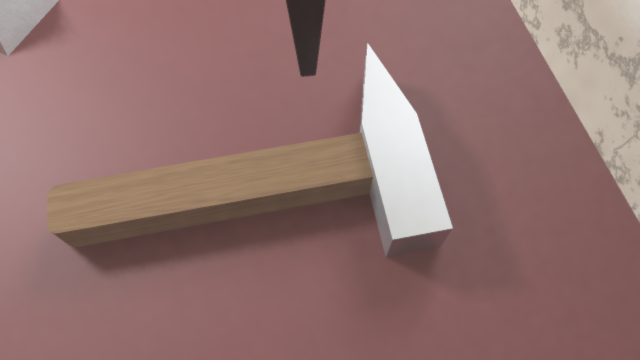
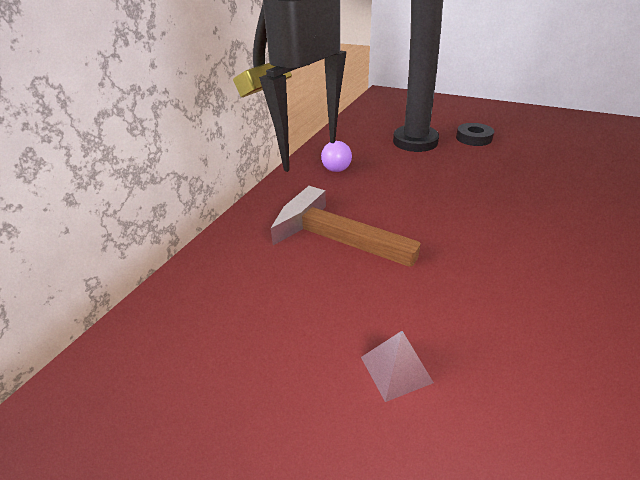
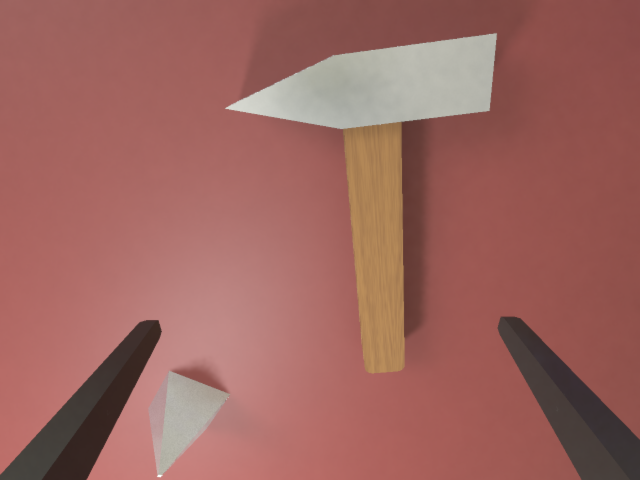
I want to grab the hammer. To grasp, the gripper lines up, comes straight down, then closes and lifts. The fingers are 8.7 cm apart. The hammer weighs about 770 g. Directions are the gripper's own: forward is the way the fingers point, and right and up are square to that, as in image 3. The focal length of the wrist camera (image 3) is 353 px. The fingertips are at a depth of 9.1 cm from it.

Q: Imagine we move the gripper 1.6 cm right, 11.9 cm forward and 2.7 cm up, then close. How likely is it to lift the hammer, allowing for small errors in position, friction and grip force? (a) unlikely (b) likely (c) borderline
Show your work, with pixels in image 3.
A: Open fingertips: [272, 129] and [440, 126]
Their height above the table: 1.3 cm
Way in: clear.
The fingers overlap it by 1.0 cm from their tips.
Width at the pads: 2.7 cm
Once gripped, the pads press on it head-on.
Weight: about 770 g
Center of mass: [377, 104], 1.2 cm horizontally from the middle of where it's gripped
The pads can hold that.
Answer: b
